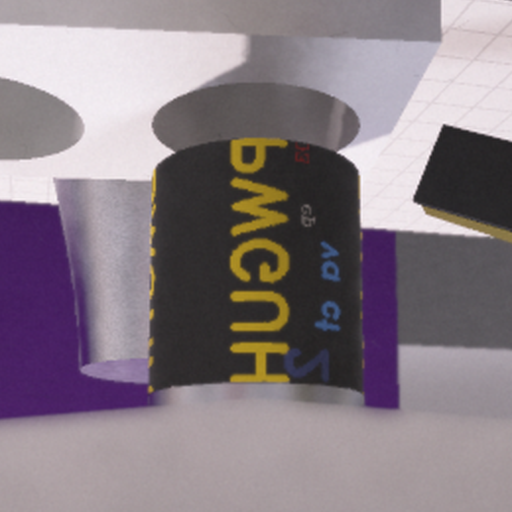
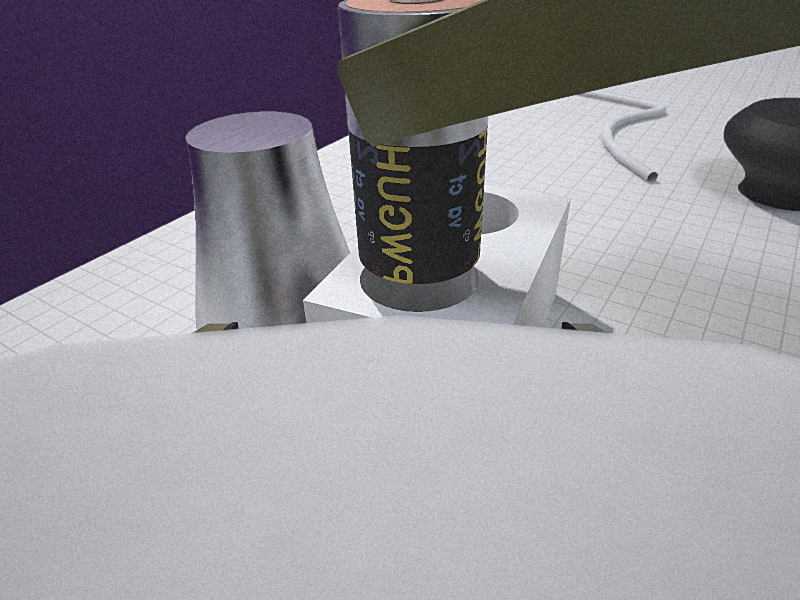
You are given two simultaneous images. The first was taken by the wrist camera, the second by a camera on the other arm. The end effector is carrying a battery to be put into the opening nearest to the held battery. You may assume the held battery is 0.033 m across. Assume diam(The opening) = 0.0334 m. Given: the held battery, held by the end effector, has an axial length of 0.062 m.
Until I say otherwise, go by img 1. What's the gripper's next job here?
It's lined up and straight, so guide it straight in.
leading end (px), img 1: x=255, y=177
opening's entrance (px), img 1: x=255, y=129
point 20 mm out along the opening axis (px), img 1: x=255, y=250
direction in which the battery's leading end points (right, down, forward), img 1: [0.00, -0.99, 0.15]
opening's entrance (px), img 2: x=419, y=276
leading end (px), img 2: x=419, y=251
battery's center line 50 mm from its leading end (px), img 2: x=416, y=56
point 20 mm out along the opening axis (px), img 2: x=418, y=212
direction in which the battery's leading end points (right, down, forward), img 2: [0.03, 0.82, 0.58]
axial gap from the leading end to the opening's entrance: 8 mm
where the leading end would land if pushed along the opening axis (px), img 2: x=419, y=276
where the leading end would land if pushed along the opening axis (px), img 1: x=255, y=129
